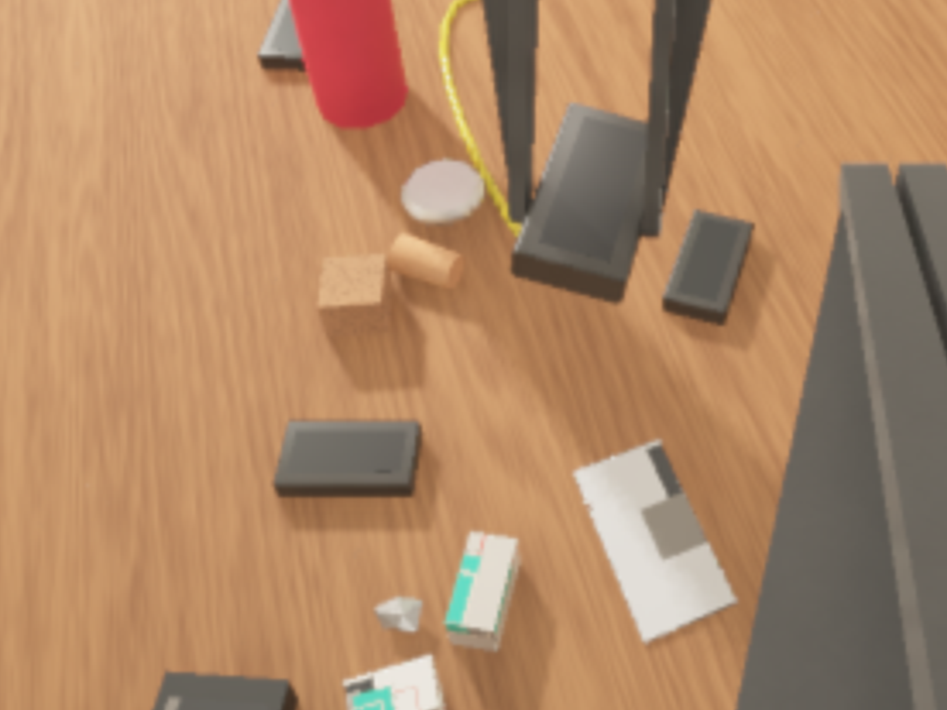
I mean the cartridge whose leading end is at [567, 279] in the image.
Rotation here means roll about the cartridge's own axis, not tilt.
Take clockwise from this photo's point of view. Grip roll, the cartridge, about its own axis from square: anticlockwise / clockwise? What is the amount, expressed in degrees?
9.3° clockwise
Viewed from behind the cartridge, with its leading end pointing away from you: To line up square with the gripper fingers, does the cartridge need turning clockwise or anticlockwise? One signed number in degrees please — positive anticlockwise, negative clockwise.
-9.3
